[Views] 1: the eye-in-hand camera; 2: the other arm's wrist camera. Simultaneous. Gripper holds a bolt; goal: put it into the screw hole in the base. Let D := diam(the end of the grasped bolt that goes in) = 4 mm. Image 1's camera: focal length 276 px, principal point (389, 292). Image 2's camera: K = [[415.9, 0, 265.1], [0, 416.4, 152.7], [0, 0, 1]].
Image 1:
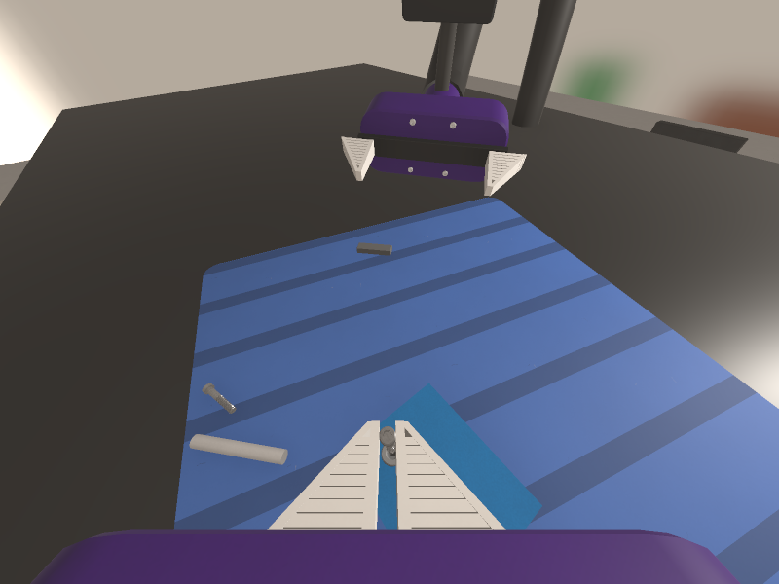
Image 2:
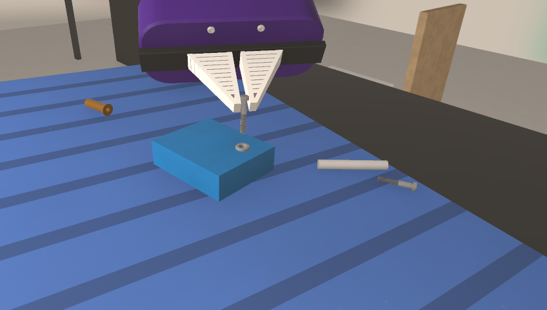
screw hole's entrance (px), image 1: (391, 453)
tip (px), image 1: (391, 448)
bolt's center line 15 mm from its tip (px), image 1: (389, 441)
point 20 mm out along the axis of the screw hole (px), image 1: (390, 440)
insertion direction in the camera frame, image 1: [0.04, 0.68, 0.73]
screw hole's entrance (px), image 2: (242, 145)
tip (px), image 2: (242, 132)
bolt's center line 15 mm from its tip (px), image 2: (243, 111)
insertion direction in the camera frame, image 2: [-0.05, 0.87, 0.48]
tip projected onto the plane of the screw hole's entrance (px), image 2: (242, 145)
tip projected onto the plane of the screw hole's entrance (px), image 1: (391, 454)
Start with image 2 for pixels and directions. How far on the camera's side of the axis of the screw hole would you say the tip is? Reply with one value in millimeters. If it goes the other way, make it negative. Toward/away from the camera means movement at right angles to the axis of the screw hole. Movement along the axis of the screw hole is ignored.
-0.6
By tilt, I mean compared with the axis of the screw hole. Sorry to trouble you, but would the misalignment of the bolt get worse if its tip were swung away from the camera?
No
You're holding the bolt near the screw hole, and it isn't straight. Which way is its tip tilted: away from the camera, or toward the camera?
toward
